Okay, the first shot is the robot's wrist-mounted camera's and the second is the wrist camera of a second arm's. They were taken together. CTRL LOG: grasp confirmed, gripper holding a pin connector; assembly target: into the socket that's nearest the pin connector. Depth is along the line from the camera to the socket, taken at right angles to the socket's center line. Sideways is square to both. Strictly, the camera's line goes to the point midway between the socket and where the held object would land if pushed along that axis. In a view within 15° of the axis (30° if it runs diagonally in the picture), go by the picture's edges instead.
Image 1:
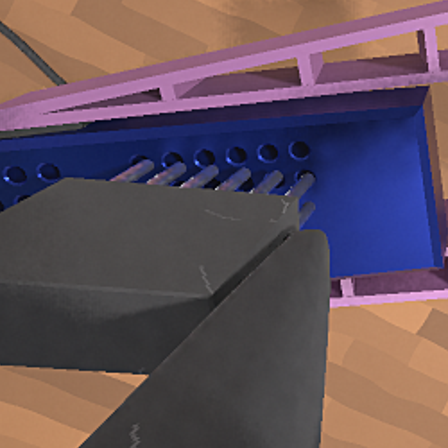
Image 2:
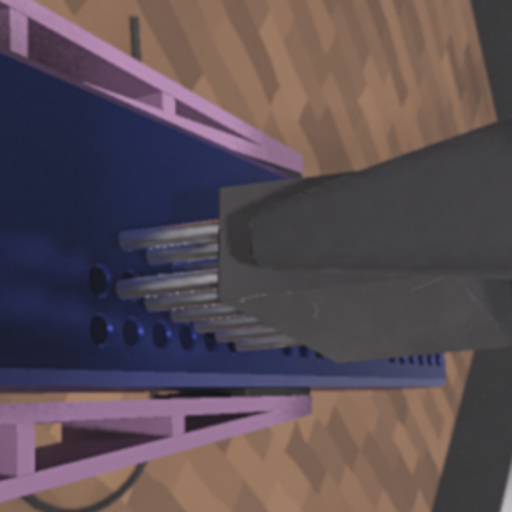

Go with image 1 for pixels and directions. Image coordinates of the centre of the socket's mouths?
[224, 171]
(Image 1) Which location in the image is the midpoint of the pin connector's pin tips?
[229, 186]
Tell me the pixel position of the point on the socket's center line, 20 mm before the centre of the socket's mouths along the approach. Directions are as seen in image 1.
[158, 228]
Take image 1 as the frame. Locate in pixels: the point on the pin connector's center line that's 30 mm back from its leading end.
[94, 302]
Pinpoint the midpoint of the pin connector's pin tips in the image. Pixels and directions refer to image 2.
[187, 297]
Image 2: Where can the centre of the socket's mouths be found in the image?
[174, 314]
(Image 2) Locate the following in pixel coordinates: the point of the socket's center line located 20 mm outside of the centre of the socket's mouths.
[333, 300]
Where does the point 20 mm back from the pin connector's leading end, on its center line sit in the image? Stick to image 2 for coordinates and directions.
[356, 279]
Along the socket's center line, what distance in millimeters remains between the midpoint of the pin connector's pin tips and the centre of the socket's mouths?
2.9 mm
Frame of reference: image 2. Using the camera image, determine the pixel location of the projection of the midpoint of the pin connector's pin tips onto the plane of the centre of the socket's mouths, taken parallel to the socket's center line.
[165, 299]
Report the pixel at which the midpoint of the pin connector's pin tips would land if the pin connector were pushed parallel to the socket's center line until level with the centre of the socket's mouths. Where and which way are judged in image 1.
[237, 179]
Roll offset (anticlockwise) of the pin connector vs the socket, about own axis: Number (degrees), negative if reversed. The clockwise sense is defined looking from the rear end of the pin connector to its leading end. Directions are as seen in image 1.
-9
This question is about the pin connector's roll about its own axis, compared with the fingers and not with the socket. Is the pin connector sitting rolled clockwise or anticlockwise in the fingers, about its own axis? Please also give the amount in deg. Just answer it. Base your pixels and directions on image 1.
clockwise, 9 degrees
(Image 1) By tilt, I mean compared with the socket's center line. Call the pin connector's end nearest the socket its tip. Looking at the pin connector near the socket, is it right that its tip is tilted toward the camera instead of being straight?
Yes
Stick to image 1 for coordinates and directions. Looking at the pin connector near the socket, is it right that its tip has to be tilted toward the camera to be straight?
No
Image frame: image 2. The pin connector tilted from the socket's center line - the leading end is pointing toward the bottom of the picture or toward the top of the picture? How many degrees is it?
down, 1 degree
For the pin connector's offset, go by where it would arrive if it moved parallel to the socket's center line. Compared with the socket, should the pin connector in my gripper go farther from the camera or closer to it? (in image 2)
It should go farther from the camera.
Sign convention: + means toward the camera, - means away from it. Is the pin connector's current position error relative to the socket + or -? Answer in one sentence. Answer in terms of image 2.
The error is +.
